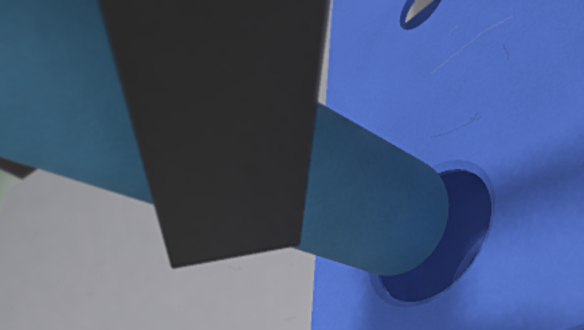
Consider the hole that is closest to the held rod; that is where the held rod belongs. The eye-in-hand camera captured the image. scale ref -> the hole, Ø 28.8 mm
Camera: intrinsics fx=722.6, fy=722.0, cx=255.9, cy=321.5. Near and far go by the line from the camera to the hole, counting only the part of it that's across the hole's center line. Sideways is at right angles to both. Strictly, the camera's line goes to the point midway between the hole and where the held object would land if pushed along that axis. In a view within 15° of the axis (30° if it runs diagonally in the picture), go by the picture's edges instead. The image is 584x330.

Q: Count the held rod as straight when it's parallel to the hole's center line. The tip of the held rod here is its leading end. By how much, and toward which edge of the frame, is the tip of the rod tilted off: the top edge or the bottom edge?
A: 5° toward the top edge
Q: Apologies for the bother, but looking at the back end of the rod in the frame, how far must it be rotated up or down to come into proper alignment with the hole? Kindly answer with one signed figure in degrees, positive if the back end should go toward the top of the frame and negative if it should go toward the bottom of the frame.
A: +5°
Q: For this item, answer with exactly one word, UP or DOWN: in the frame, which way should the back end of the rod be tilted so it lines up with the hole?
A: UP
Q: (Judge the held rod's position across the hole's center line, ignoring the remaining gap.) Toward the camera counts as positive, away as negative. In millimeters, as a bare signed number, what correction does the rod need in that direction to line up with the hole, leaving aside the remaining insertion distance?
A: 3
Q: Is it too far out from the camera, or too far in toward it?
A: Too far out from the camera, 3 mm.
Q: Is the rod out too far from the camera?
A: Yes
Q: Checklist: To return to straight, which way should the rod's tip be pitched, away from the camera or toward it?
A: The tip should be pitched 19° toward the camera.
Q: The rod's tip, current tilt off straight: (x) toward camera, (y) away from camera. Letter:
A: y
